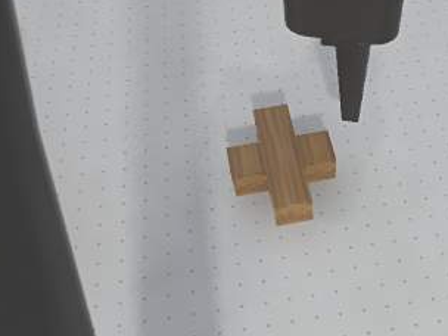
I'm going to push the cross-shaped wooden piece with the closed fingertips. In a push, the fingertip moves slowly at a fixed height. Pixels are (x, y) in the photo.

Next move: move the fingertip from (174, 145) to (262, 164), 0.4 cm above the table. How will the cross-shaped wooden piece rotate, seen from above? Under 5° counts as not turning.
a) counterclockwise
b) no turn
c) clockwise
a
